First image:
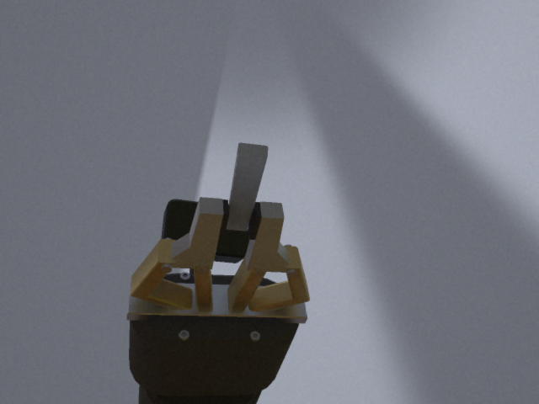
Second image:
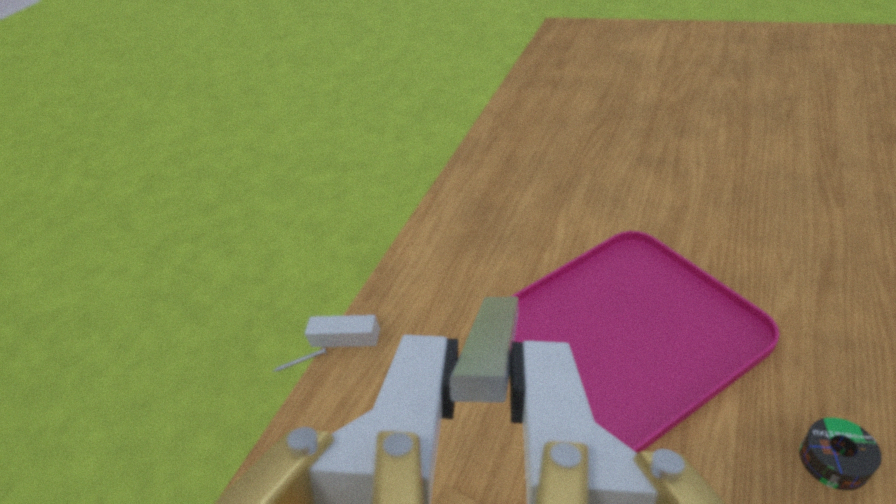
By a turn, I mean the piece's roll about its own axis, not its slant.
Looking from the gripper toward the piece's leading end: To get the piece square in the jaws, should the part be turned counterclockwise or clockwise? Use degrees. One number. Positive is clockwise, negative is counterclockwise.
4
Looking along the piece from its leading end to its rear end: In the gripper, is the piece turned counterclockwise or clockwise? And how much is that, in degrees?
clockwise, 4 degrees
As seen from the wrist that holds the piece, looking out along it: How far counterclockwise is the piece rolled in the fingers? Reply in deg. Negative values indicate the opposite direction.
4
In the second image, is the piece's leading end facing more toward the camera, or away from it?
away
